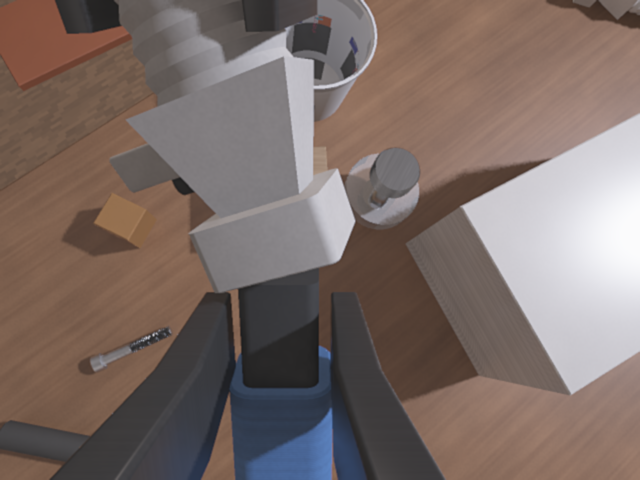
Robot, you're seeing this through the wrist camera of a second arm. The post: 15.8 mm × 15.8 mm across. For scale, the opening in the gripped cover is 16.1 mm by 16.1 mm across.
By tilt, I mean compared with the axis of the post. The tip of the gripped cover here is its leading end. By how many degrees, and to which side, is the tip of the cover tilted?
19° to the right

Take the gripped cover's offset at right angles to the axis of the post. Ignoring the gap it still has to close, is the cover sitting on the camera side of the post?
Yes

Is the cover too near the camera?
Yes

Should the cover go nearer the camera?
No

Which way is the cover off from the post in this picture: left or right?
right

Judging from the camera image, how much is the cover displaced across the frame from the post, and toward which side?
2.0 mm toward the right

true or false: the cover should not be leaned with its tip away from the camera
false
